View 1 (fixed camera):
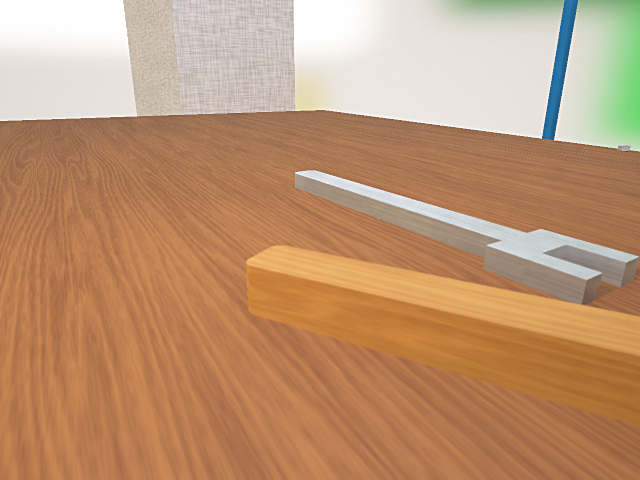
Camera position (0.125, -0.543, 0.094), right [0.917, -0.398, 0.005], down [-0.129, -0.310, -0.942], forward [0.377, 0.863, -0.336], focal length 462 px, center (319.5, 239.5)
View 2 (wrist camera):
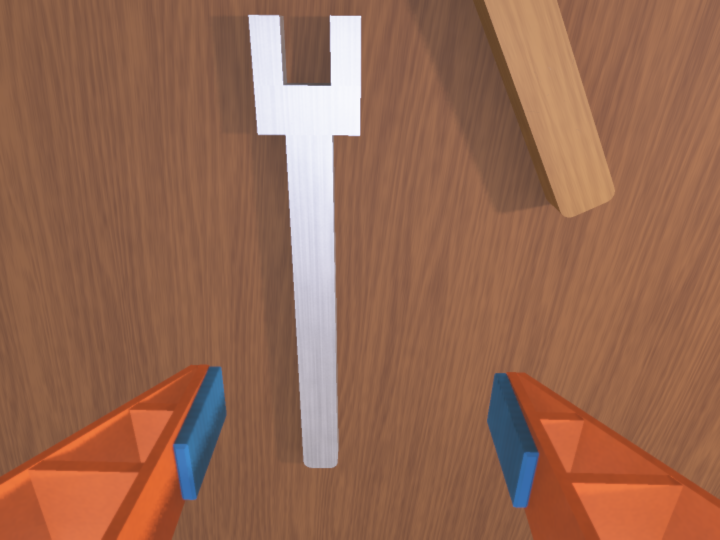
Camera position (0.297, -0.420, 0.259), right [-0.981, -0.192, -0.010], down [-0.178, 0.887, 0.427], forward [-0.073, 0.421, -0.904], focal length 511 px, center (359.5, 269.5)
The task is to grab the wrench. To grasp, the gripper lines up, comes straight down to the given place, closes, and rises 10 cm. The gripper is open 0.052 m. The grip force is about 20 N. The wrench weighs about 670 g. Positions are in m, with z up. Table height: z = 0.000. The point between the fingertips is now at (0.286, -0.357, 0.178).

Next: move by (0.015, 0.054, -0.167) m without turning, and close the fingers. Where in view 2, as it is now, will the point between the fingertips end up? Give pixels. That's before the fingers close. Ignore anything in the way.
(316, 265)

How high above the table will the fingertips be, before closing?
0.012 m

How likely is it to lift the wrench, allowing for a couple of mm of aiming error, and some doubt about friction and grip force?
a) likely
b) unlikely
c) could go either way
c

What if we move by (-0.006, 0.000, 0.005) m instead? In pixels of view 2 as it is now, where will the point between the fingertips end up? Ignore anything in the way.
(386, 414)

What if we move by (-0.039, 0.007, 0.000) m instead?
(535, 449)

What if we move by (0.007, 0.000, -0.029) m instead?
(329, 313)

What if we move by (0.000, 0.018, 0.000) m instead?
(341, 460)

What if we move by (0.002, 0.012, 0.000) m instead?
(334, 438)

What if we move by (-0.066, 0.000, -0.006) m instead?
(660, 425)

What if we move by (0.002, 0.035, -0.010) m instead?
(322, 478)

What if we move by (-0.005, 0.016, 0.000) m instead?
(365, 458)
